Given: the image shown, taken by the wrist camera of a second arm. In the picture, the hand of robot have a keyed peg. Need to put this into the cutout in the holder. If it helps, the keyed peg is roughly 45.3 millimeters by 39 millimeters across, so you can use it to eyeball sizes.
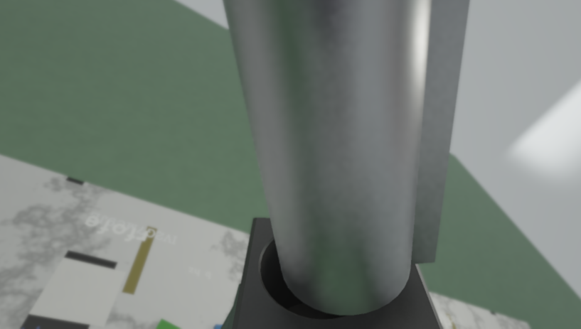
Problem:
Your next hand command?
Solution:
Tilt the keyed peg's tail end 8° to the right, pivoting on its leading end. Move the keyed peg 7.7 mm to the left and 4.1 mm further from the camera. Then slide it straight in.
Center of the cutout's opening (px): [318, 263]
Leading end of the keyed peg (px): [343, 256]
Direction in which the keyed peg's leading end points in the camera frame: [0.12, 0.86, 0.50]
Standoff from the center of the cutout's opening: 9.4 mm
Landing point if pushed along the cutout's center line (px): [340, 276]
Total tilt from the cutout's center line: 8°
